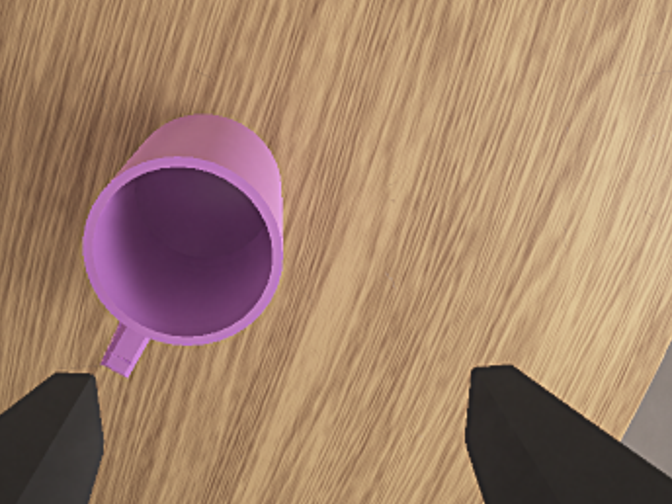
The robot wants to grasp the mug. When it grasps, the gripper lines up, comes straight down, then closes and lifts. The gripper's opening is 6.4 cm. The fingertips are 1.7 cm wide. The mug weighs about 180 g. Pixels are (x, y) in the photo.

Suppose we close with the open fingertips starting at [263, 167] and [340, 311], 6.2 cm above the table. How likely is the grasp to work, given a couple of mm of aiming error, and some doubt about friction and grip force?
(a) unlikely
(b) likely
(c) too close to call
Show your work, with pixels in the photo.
Way in: a finger hits the mug at [239, 177].
Answer: a
